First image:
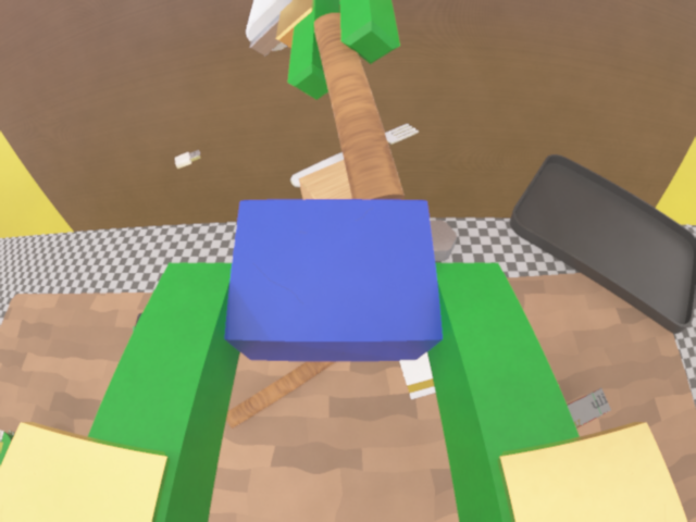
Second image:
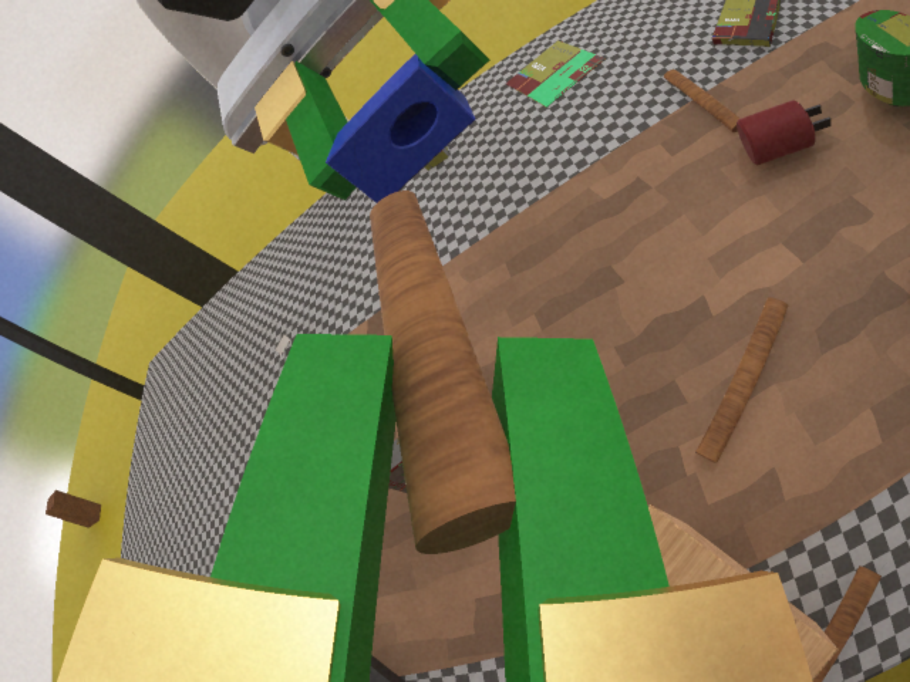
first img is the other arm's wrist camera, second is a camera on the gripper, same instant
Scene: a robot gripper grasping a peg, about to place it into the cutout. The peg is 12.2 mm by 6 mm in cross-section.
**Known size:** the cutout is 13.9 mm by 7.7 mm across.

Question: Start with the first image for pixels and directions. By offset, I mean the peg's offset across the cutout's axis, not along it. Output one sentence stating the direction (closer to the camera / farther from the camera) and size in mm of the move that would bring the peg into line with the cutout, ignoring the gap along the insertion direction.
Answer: Move it 9 mm closer to the camera.
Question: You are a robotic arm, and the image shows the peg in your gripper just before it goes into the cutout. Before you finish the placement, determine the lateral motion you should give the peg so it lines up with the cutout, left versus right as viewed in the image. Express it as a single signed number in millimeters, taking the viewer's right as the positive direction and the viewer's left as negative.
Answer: -16 mm
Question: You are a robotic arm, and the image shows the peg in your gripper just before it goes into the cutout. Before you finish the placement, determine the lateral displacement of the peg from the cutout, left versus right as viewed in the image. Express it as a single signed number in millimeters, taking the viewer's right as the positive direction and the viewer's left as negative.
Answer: +16 mm
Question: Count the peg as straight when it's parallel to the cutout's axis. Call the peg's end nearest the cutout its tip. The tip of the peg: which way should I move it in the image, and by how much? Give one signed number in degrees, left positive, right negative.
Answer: 8°
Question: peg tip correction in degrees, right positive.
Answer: -8
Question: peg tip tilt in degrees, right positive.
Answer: 8
